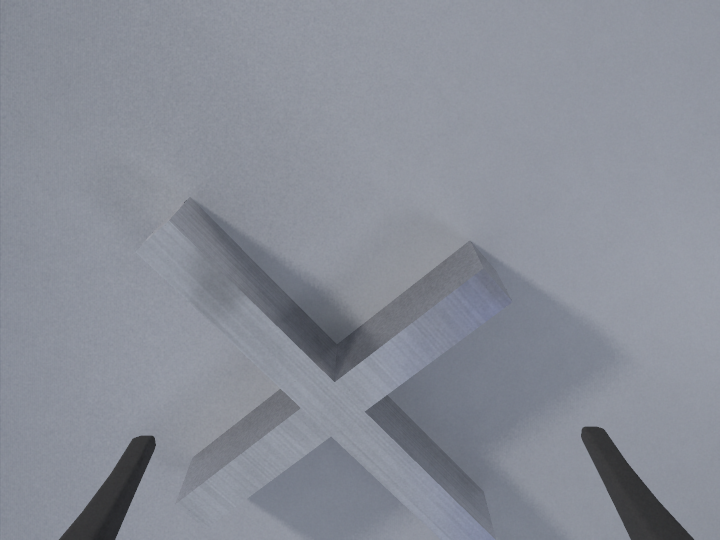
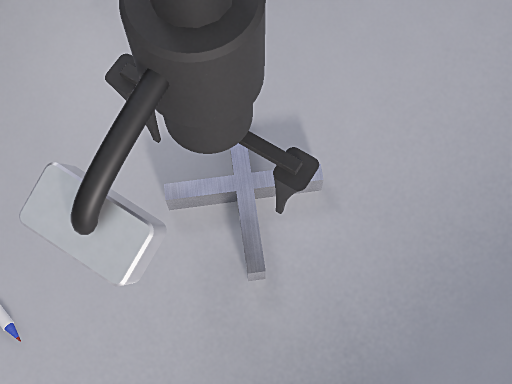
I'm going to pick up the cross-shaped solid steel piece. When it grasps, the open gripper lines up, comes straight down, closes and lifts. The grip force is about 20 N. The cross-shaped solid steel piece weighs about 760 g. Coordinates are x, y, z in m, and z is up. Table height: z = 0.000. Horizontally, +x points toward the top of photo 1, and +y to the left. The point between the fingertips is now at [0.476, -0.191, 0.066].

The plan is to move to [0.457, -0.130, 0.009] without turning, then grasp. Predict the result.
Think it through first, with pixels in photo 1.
Open fingertips: [29, 383] and [340, 377]
Their height above the table: 0.009 m
Way in: a finger hits the cross-shaped solid steel piece at [352, 406].
Answer: A finger hits the cross-shaped solid steel piece on the way in.
